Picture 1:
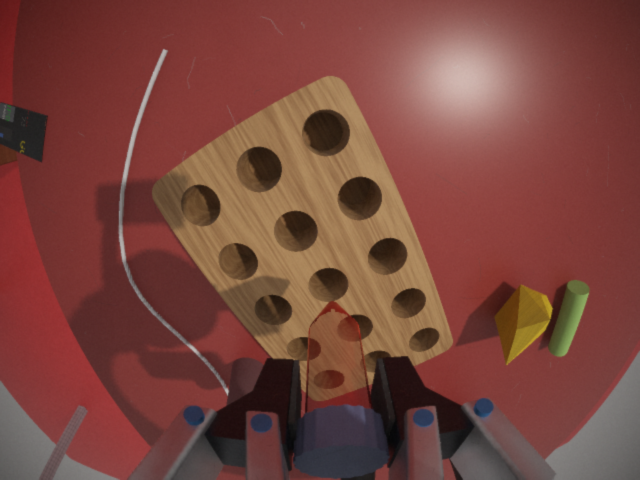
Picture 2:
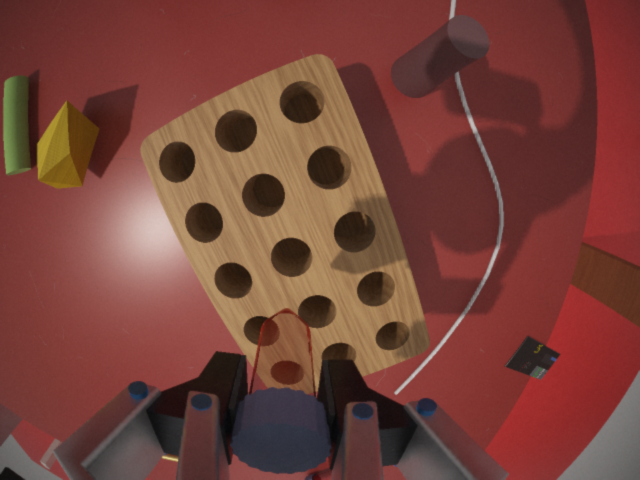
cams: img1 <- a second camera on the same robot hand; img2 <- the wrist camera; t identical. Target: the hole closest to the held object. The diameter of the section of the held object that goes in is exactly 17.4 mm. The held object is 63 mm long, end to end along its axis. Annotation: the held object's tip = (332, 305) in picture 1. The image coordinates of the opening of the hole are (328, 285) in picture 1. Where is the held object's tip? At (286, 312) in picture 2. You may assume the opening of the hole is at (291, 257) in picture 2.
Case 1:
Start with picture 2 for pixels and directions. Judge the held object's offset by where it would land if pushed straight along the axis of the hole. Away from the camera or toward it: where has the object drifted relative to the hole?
Away from it

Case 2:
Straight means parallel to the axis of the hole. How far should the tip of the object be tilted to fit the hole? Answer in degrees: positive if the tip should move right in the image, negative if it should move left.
+2°

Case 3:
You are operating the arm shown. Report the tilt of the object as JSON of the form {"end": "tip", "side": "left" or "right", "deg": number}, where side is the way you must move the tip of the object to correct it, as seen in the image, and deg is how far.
{"end": "tip", "side": "right", "deg": 2}

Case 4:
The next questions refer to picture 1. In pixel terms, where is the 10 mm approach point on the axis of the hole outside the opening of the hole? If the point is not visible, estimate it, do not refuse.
(329, 296)

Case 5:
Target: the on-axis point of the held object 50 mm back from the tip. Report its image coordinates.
(339, 418)

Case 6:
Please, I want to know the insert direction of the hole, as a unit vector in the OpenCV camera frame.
[-0.03, -0.38, 0.92]

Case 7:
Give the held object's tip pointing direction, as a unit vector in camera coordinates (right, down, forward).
[0.00, -0.40, 0.92]

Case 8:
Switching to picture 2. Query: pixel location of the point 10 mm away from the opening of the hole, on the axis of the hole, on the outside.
(290, 265)

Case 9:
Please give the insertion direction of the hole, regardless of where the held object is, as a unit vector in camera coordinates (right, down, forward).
[-0.04, -0.27, 0.96]

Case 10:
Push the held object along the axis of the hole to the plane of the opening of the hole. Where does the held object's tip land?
(291, 279)

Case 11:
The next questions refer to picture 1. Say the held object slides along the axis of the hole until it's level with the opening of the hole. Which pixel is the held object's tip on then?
(327, 265)
